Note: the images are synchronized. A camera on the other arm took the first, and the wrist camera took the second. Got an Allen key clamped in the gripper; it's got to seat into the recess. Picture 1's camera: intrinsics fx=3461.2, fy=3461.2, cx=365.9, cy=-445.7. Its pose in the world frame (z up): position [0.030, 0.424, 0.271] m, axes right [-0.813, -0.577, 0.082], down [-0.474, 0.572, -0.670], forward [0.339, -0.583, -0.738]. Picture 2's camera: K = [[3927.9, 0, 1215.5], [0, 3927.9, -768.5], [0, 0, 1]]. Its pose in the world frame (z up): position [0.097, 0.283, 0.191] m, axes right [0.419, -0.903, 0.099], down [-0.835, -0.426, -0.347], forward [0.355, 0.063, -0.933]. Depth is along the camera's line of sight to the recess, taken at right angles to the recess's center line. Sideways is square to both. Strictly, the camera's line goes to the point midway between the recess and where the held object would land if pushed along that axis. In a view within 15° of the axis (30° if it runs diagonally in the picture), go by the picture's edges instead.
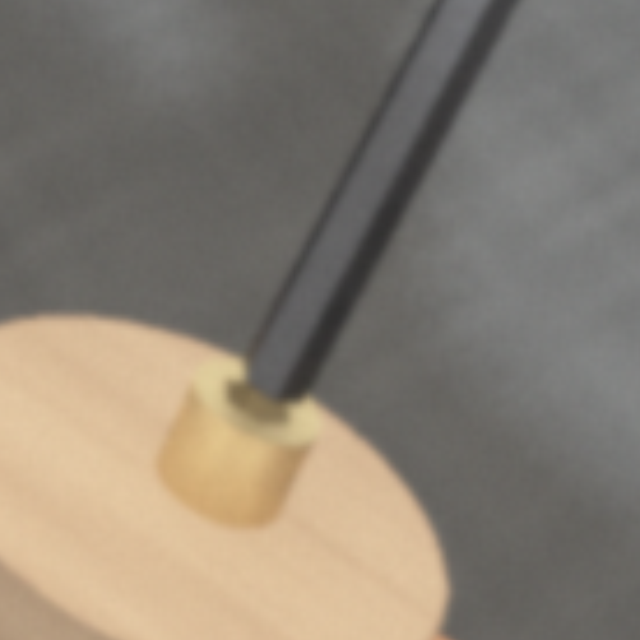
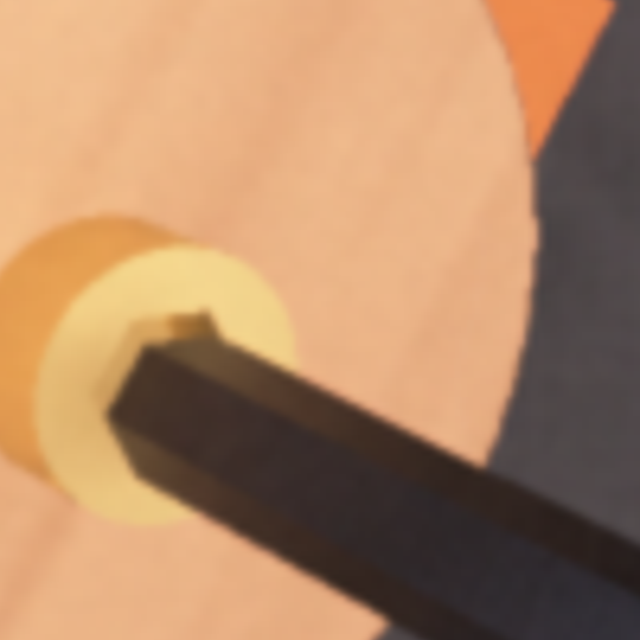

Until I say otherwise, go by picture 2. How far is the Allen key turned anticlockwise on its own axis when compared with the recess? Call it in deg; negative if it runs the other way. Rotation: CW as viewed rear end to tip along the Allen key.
0

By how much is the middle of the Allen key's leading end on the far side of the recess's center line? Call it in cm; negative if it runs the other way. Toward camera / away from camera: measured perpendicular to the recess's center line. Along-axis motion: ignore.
-0.04

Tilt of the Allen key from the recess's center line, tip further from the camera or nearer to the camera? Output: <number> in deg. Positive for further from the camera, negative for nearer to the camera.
-7

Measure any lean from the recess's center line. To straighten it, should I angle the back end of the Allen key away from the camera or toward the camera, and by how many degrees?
Toward the camera, 7 degrees

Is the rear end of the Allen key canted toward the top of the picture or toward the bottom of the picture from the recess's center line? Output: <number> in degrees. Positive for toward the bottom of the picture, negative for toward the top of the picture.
0

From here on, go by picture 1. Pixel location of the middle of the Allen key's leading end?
x=270, y=386

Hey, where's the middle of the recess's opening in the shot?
x=258, y=401

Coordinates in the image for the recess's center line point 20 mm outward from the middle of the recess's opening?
x=359, y=188

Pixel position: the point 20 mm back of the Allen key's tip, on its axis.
x=387, y=166

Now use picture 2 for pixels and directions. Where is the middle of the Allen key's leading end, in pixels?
x=170, y=403

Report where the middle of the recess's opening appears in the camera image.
x=168, y=385

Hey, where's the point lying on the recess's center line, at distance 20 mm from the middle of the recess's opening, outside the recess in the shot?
x=383, y=494

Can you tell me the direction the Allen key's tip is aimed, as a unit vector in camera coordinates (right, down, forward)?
[-0.67, -0.03, 0.74]

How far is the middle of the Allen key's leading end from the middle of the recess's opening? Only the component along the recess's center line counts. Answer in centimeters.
0.19 cm

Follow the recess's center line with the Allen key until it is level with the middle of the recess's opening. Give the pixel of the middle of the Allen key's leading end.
x=152, y=393

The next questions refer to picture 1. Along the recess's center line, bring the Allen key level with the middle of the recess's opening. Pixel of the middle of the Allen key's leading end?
x=260, y=406
